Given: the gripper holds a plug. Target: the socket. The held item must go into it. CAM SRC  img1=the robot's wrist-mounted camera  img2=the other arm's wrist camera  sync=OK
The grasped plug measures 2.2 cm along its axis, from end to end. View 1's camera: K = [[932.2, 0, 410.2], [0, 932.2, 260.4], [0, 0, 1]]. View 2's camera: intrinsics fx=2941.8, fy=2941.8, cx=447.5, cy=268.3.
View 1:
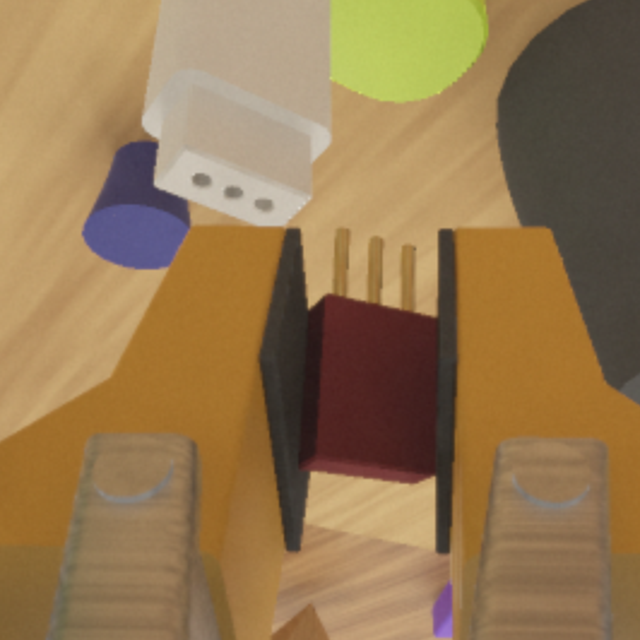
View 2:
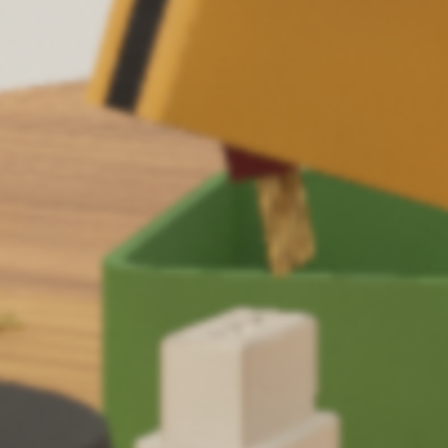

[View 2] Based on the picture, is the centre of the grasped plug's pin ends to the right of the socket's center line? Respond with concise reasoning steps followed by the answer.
Tip at (294, 266), socket at (240, 326)
Gap along the axis ≈ 7.3 mm
Pushed straight in, it lands at (293, 360)
Its miss has a component of 53.3 px right
Scale that way ≈ 12.79 px/mm
Offset = 53.3 / 12.79 = 4.2 mm
Answer: yes
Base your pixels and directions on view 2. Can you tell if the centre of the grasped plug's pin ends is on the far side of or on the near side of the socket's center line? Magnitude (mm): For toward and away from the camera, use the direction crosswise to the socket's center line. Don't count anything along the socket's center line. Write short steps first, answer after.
View 2: tip at (294, 266), socket at (240, 326)
View 1: tip at (376, 239), socket at (233, 193)
Let g be the gap along the axis, d the offset away from view 2's camera, and s the offset to the right in view 2
s ≈ 4.2 mm
In view 2 it looks 4.6 mm out along the axis: 0.98 g + 0.19 d = 4.6
In view 1 it looks 13.7 mm across the axis (right is positive): -1.0 d + 0.02 s = 13.7
Solving: g = 7.3 mm, d = -13.6 mm
Answer: 13.6 mm to the near side
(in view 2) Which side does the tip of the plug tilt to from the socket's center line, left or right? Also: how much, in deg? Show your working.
Tip at (294, 266)
10 mm back along its center line: (272, 136)
If it were straight, that would be at (295, 134)
The difference has a component of 22.8 px left
At about 13.33 px/mm, that's 22.8 / 13.33 = 1.7 mm
Its tail end leans asin(1.7 / 10) = 10° that way, so its tip points right
Answer: 10° right
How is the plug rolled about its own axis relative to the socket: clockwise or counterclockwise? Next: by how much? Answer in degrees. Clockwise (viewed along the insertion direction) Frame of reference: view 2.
9° counterclockwise
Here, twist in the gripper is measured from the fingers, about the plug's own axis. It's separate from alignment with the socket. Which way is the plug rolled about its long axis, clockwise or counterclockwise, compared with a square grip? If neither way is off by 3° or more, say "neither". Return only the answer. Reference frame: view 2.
clockwise
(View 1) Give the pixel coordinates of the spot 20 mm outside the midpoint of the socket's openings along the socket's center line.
(219, 368)
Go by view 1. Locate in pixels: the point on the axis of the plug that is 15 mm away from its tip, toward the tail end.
(370, 389)
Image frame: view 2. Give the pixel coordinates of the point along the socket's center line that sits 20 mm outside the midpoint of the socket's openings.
(241, 78)
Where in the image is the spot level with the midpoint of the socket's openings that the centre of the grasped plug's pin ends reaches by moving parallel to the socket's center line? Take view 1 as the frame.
(374, 181)
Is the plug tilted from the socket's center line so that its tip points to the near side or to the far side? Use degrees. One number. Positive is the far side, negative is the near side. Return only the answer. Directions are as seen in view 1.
-10
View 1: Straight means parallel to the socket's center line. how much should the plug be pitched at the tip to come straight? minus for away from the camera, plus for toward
-10°
